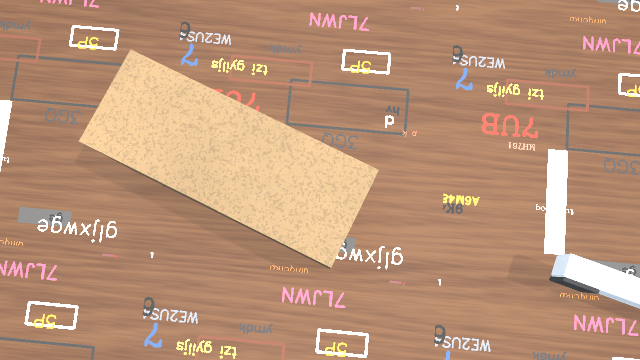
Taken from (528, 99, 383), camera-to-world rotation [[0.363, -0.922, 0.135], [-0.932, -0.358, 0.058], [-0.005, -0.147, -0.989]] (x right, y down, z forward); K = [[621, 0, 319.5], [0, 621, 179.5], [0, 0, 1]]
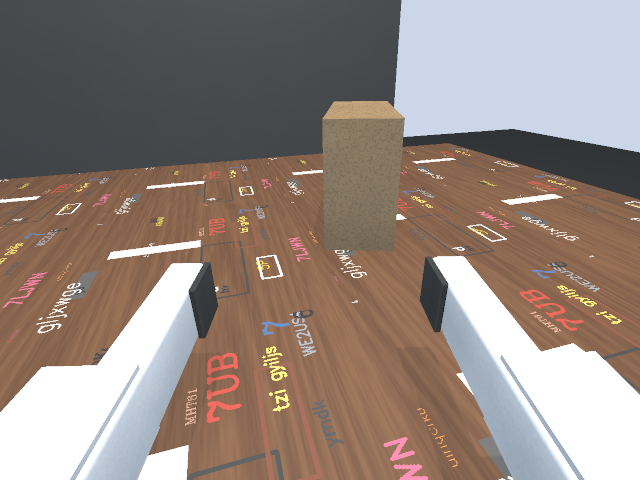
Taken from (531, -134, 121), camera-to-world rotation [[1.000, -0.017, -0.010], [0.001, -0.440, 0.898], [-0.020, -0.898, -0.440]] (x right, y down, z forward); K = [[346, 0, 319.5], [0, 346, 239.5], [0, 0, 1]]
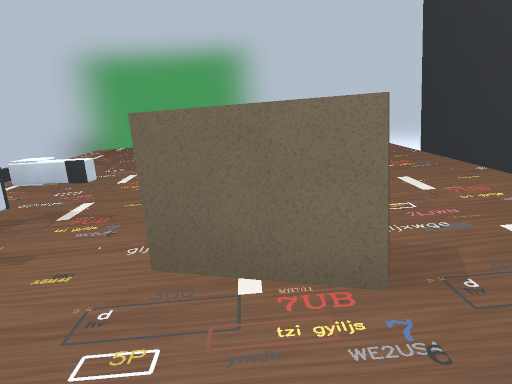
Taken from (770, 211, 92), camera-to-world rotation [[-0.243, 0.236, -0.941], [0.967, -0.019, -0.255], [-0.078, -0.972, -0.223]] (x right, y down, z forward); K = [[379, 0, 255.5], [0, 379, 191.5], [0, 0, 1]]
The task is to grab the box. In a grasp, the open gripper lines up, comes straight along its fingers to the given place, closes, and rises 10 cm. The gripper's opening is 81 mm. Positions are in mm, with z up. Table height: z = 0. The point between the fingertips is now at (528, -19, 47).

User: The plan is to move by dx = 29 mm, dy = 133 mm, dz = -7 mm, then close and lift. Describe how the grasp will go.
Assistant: It's held firmly, and lifts cleanly.

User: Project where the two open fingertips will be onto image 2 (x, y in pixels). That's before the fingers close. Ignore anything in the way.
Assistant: (304, 192) and (413, 190)

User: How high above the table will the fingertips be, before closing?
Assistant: 39 mm

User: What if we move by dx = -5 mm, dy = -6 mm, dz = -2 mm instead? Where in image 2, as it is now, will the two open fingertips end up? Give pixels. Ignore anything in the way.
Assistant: (198, 296) and (412, 291)

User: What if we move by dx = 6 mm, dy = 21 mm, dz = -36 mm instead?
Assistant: (249, 322) and (414, 318)

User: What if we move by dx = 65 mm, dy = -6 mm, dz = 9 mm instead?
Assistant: (386, 269) and (610, 264)

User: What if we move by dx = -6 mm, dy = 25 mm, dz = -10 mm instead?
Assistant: (218, 274) and (391, 269)

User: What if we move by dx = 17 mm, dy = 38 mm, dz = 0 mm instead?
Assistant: (271, 240) and (437, 236)

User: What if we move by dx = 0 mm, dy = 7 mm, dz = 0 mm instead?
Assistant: (219, 274) and (417, 269)

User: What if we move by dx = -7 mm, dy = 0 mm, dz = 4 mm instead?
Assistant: (195, 275) and (405, 269)

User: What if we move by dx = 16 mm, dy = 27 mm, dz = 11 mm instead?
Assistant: (264, 229) and (445, 224)
